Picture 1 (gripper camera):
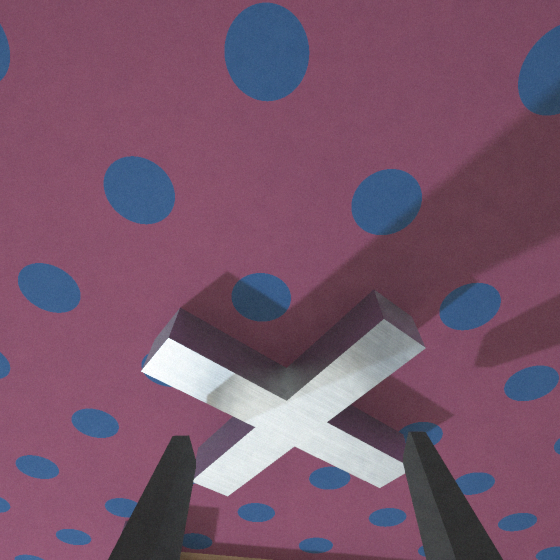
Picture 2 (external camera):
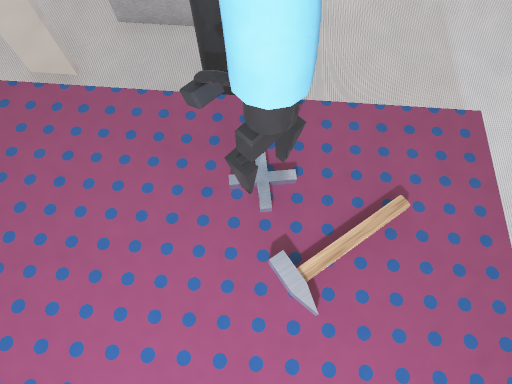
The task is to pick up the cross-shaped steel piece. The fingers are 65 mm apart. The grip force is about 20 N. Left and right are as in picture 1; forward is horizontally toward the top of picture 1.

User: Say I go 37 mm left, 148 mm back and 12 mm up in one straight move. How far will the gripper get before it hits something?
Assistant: All the way
